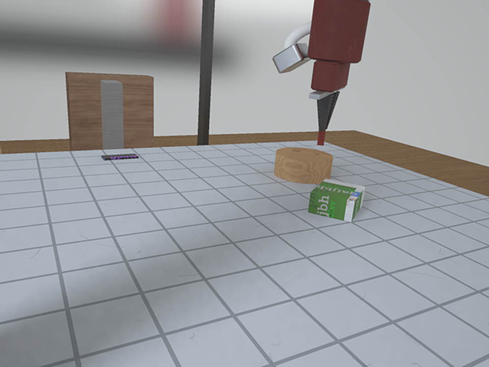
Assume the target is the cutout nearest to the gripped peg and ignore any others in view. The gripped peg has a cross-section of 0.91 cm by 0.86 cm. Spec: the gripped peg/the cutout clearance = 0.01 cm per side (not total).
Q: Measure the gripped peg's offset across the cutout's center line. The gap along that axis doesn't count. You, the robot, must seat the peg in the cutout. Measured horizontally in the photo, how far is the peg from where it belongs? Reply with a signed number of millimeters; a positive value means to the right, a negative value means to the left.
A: +3 mm

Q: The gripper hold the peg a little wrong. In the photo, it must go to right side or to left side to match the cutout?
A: Left side

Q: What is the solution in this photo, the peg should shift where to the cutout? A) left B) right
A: A
